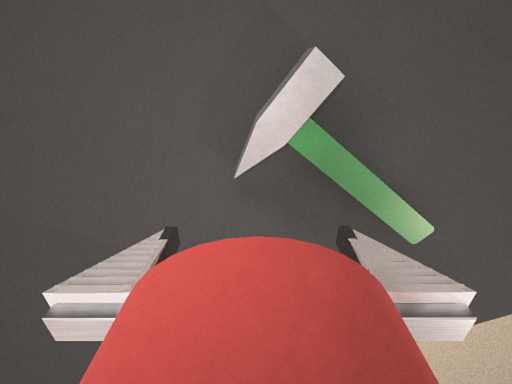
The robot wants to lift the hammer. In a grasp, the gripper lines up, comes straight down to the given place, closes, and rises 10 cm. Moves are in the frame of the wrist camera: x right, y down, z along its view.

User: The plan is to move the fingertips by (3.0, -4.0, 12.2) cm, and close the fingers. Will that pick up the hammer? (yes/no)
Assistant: no

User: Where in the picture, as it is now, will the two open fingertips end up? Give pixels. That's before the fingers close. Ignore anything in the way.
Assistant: (248, 173) and (326, 172)

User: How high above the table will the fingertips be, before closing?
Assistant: 1.4 cm

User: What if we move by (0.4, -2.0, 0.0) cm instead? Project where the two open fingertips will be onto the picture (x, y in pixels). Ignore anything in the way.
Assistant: (188, 193) and (345, 193)

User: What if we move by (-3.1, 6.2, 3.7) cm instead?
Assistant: (148, 322) and (269, 322)

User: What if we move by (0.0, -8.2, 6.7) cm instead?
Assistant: (206, 112) and (308, 111)

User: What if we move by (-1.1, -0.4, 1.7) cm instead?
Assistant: (169, 223) and (307, 222)
